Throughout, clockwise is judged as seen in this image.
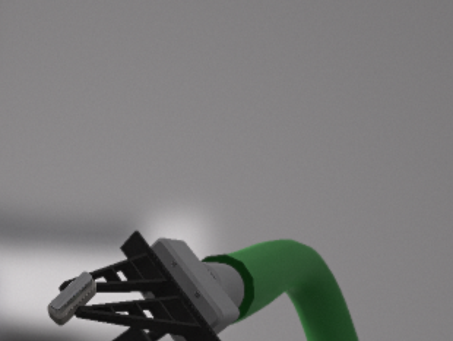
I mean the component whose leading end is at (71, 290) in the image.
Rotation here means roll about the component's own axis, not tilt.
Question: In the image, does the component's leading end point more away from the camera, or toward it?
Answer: toward
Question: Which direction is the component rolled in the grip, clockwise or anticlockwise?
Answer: anticlockwise
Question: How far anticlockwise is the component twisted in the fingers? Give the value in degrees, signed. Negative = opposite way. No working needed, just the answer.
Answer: +16
